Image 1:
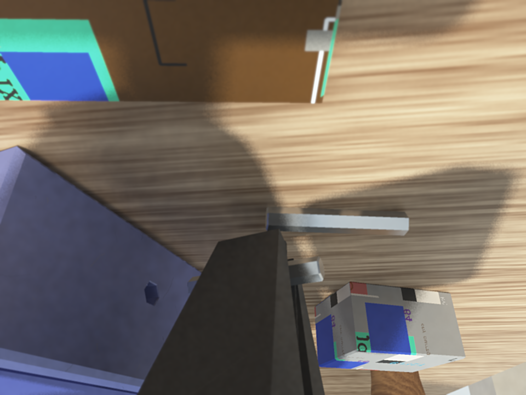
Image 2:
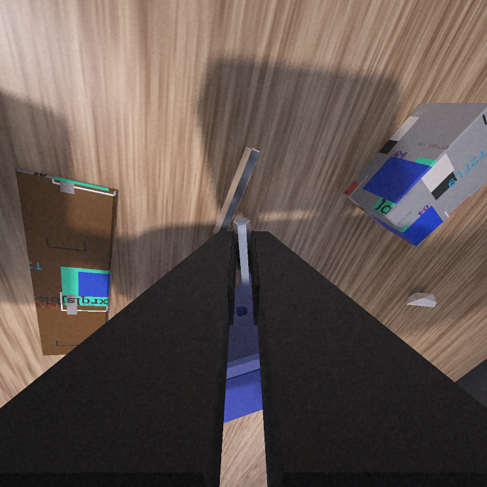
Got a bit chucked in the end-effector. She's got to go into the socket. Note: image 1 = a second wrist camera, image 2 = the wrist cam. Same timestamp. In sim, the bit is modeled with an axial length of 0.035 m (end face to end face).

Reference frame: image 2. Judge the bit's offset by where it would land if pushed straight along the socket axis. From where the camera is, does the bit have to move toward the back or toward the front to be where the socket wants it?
front
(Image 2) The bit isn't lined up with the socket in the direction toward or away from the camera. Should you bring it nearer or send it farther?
Nearer
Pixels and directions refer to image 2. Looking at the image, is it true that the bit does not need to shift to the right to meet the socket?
Yes
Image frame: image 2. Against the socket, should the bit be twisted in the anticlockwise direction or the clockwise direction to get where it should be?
anticlockwise
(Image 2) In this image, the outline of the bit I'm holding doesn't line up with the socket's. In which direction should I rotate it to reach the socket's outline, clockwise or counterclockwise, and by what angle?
Counterclockwise, 15°.
